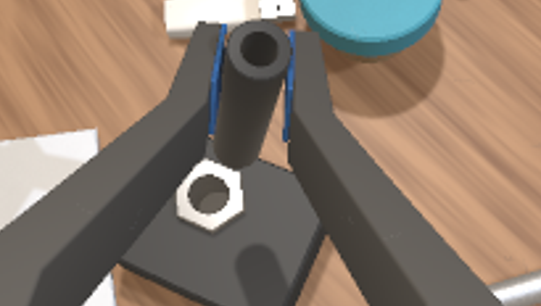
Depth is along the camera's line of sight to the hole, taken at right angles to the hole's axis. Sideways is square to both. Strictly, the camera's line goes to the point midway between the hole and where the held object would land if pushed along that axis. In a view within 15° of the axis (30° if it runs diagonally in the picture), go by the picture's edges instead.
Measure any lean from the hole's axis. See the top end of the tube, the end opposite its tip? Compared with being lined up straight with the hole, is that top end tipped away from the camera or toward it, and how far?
Toward the camera, 7 degrees.
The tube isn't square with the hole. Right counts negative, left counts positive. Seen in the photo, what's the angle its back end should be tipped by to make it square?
8°
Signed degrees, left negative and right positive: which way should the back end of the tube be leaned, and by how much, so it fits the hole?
-8°
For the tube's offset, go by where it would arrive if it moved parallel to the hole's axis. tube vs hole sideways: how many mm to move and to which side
12.4 mm, left
